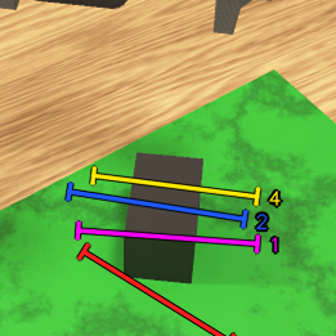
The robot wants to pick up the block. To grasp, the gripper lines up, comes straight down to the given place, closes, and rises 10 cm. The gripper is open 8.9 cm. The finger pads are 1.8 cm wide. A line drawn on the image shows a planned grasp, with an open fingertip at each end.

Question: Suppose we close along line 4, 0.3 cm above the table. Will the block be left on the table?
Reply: No
